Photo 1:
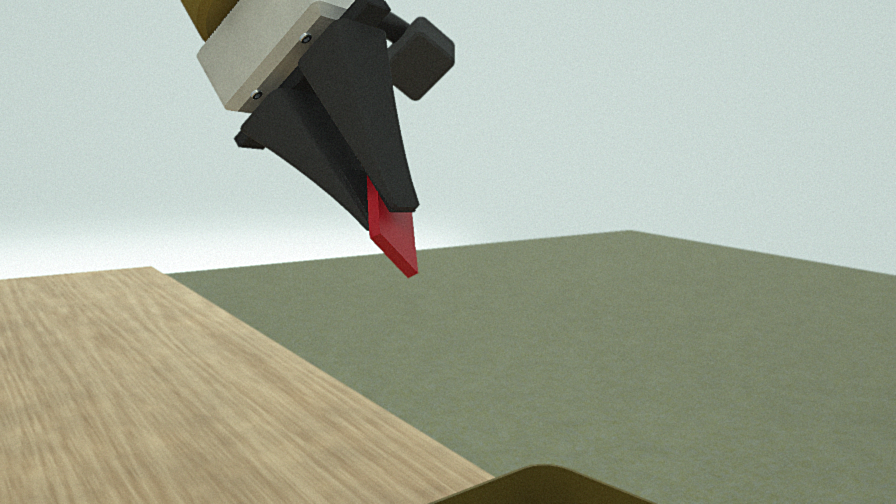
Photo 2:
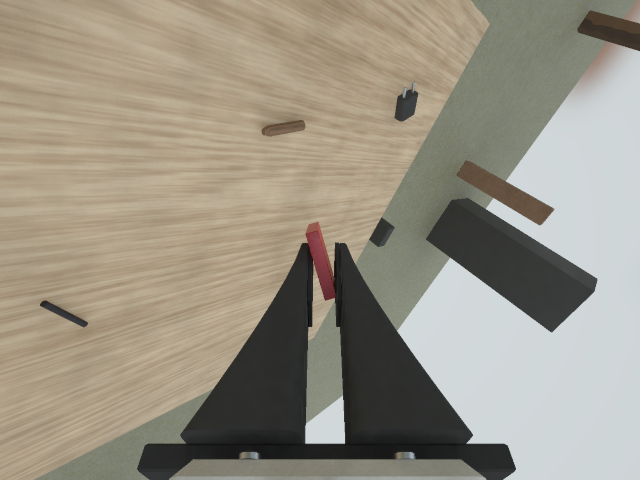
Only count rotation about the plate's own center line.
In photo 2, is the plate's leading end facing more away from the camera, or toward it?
Away

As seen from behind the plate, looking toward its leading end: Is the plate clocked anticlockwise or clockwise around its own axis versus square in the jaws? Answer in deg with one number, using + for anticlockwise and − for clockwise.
+16
